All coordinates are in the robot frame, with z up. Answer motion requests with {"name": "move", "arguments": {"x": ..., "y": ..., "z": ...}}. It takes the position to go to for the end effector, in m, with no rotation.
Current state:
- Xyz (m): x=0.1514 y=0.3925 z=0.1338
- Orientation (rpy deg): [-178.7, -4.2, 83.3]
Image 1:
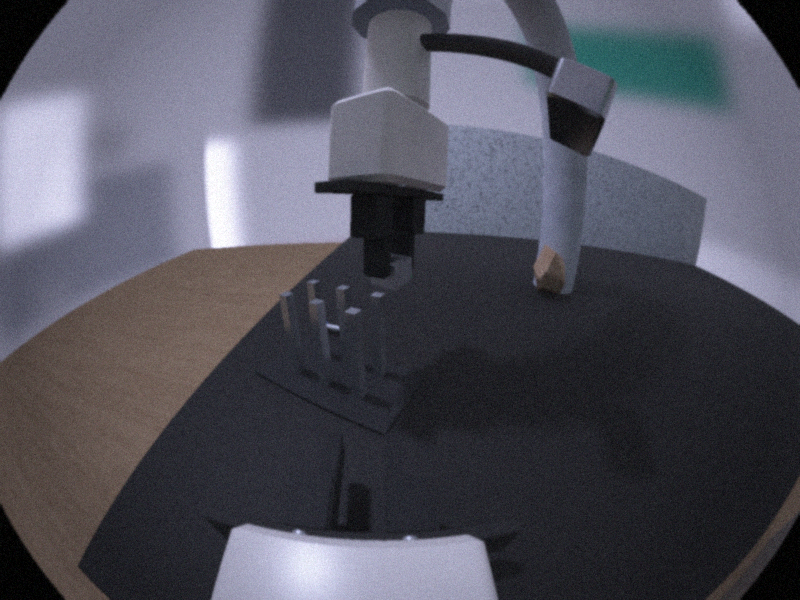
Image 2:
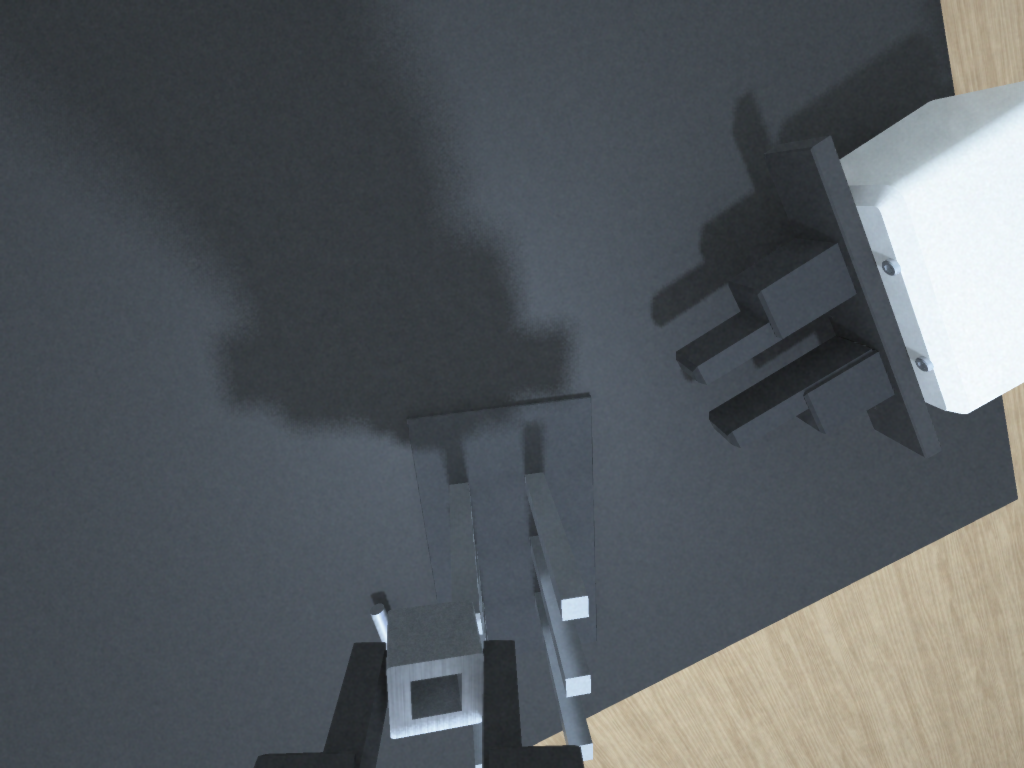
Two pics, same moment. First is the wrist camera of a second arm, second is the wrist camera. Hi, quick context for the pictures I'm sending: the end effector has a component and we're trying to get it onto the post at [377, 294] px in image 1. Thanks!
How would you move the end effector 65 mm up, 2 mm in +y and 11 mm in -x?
{"name": "move", "arguments": {"x": 0.1404, "y": 0.3945, "z": 0.1988}}
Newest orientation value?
[-178.7, -4.2, 83.3]
